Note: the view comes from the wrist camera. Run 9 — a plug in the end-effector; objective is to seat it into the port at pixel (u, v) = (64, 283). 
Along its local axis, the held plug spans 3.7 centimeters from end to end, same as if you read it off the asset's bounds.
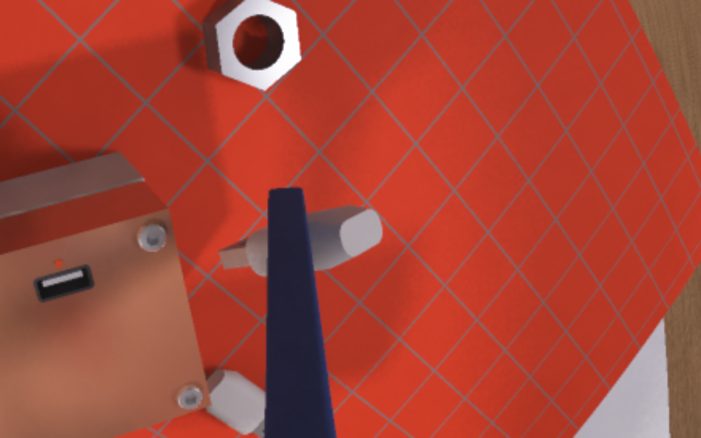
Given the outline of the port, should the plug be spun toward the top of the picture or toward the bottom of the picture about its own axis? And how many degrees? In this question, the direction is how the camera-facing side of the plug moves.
Down, 1 degree
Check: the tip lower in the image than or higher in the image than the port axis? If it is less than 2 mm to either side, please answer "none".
Higher
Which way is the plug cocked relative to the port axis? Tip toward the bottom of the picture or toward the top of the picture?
Down
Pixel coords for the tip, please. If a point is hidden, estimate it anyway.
[239, 251]
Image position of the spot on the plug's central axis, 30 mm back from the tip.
[336, 236]
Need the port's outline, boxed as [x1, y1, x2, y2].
[36, 267, 91, 299]
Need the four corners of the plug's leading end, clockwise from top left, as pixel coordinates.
[217, 250], [254, 234], [260, 252], [223, 269]
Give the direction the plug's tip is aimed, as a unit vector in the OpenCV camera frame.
[-0.67, 0.21, 0.72]
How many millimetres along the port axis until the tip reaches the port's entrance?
11.4 mm
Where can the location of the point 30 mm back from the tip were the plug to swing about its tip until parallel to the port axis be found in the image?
[295, 304]
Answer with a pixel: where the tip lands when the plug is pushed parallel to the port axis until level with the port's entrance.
[222, 235]
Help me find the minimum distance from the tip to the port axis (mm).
39.8 mm
